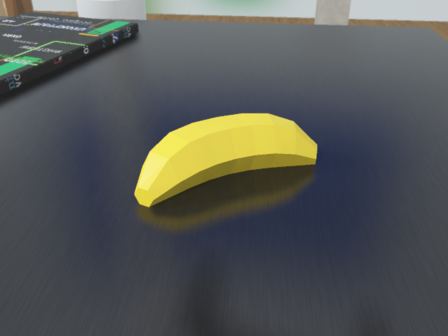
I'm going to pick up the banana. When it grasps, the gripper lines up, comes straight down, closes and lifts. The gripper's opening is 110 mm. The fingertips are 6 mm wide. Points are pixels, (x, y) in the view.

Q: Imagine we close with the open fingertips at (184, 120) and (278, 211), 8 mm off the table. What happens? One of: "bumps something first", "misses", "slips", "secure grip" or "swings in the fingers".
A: secure grip
